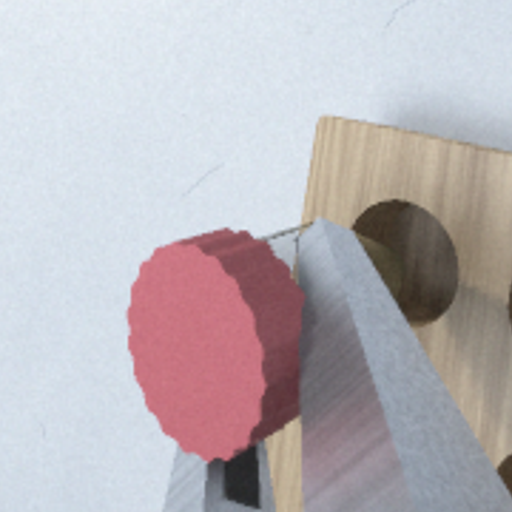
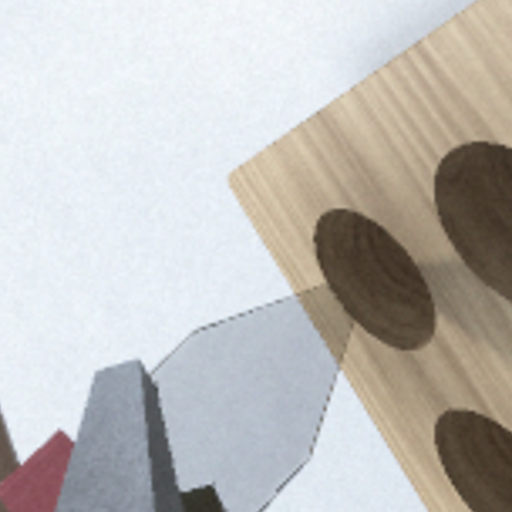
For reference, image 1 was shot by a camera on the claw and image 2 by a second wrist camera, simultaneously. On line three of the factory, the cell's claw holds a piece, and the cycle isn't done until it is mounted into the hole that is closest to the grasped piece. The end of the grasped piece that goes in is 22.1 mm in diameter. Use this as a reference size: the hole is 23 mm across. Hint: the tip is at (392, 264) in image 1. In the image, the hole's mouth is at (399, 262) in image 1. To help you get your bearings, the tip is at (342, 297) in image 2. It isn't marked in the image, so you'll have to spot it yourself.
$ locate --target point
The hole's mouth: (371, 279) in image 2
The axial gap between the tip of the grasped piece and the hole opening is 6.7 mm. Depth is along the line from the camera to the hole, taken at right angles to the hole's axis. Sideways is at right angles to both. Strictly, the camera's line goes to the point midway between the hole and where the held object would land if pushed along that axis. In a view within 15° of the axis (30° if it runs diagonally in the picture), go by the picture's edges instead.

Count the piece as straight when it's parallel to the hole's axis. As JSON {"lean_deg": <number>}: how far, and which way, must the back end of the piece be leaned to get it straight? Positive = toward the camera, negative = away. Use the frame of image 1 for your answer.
{"lean_deg": 13}

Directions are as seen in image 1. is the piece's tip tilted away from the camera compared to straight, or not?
no

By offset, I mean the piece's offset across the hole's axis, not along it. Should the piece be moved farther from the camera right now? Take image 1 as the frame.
Yes

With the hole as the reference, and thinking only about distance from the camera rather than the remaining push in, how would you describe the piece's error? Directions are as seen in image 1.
Closer to the camera than the target

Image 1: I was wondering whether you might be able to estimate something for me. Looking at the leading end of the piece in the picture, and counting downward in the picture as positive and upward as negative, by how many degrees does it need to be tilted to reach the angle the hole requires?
+5°

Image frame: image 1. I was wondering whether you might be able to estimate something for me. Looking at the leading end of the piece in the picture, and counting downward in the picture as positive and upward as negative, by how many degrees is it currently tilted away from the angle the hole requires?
-5°

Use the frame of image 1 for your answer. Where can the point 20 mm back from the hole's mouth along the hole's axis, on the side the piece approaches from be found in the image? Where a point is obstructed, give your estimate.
(358, 270)

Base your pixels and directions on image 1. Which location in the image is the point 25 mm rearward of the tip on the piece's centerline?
(312, 297)

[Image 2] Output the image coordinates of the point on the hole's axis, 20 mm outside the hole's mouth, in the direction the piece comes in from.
(273, 348)

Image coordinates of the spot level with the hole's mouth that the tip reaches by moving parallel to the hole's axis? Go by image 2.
(373, 275)

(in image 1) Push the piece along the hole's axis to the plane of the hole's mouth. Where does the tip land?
(405, 262)

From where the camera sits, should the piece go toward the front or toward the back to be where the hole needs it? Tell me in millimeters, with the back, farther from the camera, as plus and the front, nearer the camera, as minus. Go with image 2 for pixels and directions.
+1.1 mm

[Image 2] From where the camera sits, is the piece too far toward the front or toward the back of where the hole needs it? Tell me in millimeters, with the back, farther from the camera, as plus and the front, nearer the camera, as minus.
-1.1 mm
